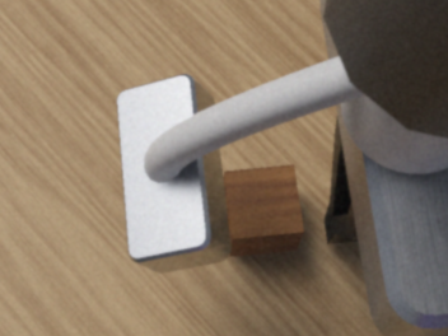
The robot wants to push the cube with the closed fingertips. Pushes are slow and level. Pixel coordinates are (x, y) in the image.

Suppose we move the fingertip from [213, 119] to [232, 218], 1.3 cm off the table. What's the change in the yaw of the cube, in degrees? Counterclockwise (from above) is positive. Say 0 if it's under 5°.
26
